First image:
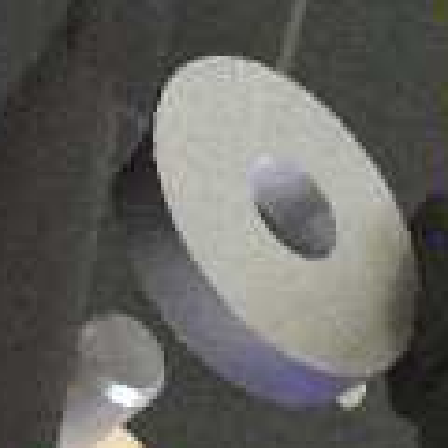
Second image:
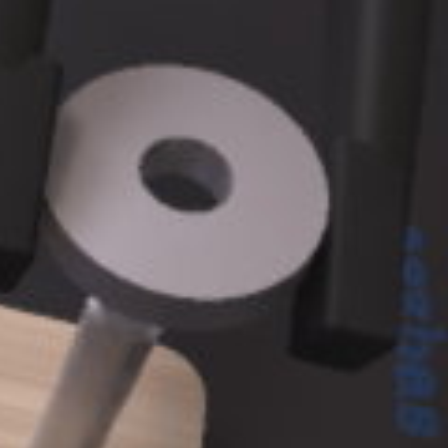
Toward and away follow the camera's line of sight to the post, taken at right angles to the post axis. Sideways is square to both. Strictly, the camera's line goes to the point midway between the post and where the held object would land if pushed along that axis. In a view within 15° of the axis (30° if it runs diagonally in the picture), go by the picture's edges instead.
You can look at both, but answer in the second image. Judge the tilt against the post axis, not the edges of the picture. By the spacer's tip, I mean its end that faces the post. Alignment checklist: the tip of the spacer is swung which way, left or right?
right

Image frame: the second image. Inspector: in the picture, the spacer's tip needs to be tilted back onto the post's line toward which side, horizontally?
Left

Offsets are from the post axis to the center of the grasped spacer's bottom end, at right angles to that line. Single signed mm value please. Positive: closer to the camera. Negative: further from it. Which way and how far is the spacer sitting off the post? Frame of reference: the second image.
0.8

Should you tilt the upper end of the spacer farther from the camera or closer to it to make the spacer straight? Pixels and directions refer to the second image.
farther

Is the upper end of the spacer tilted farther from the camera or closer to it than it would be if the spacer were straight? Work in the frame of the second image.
closer

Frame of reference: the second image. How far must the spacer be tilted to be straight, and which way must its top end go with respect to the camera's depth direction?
3 degrees, top end away from the camera
